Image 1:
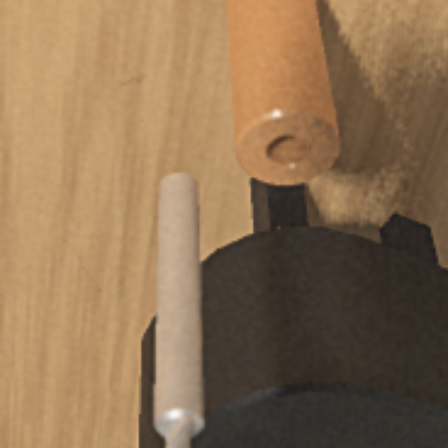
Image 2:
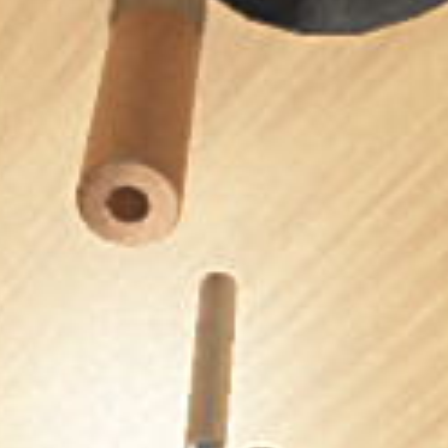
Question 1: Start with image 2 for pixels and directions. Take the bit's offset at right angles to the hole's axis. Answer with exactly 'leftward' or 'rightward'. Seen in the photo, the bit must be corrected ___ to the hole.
leftward
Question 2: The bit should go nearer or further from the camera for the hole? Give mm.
Nearer, 5 mm.
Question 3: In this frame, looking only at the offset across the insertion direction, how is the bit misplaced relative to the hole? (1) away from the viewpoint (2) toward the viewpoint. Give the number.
1
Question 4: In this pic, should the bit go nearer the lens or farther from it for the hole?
Nearer
